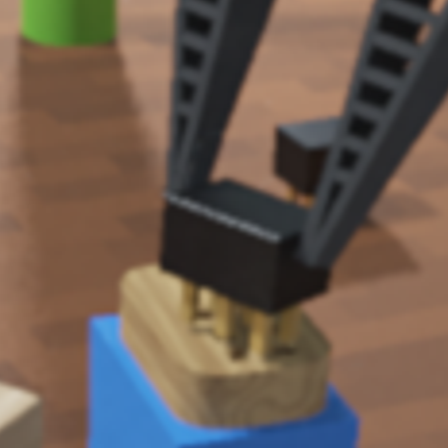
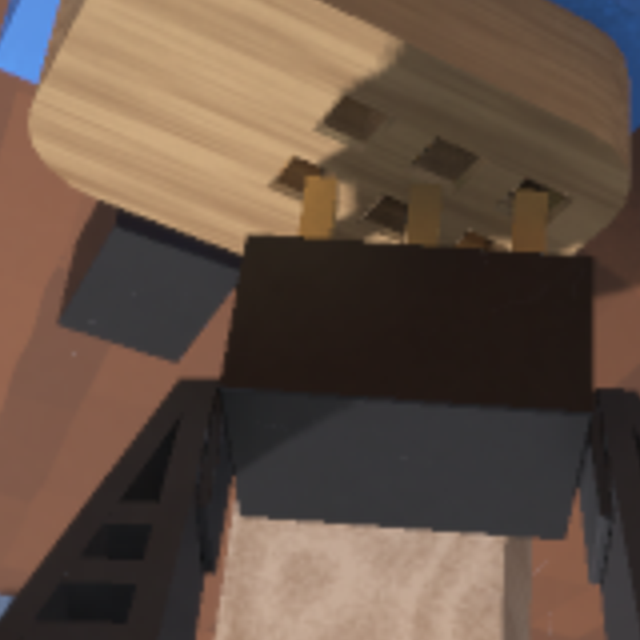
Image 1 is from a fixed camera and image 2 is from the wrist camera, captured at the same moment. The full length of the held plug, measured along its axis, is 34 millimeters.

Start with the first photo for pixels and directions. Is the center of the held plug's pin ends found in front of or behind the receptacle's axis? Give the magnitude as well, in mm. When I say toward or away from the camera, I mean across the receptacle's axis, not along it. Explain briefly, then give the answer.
The first photo: leading end at [238, 329], receptacle at [245, 330]
The second photo: leading end at [425, 230], receptacle at [419, 193]
Let g be the gap along the axis, d the offset away from the first photo's camera, and s the offset to the right in the first photo
s ≈ -1.8 mm
In the first photo it looks 0.2 mm out along the axis: 0.89 g + 0.46 d = 0.2
In the second photo it looks 4.2 mm out along the axis: 0.77 g - 0.49 d - 0.4 s = 4.2
Solving: g = 2.1 mm, d = -3.7 mm
So: 3.7 mm in front
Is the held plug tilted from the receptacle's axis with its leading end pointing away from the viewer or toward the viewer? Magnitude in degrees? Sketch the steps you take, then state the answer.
If it were straight, the held plug would be seen about 63° from end-on
It's seen about 67° from end-on
Its tail end leans 67 - 63 = 4° away from the viewer, so its leading end points toward the viewer
So: 4° toward
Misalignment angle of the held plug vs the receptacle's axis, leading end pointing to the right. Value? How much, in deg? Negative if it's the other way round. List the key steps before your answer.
Leading end at [238, 329]
30 mm back along its center line: [250, 221]
If it were straight, that would be at [244, 223]
The difference has a component of 5.1 px to the right
At about 3.95 px/mm, that's 5.1 / 3.95 = 1.3 mm
Its tail end leans asin(1.3 / 30) = 2° that way, so its leading end points to the left
So: -2
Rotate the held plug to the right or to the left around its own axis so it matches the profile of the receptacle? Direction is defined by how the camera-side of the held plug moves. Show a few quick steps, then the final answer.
Across its leading end, its midline runs from [198, 312] to [279, 347]
Matched to the receptacle, that would run from [219, 308] to [257, 351]
So it's rolled about 30° to the right
So: left
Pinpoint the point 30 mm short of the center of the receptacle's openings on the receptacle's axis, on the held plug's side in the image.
[251, 226]
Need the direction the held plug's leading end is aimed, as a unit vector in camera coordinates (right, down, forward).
[-0.12, 0.87, 0.48]
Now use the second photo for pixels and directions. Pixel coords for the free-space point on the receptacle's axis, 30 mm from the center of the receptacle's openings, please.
[400, 413]
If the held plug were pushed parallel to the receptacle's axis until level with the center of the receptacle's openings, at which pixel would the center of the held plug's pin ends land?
[426, 215]
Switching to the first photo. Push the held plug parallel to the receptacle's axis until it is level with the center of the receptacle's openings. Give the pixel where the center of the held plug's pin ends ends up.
[237, 337]
